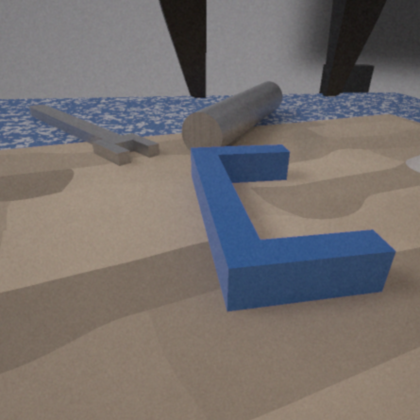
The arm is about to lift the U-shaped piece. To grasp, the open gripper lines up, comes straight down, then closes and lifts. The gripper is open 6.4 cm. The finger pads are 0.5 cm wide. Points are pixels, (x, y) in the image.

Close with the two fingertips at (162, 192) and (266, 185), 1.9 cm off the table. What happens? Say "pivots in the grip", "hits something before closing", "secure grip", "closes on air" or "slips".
secure grip
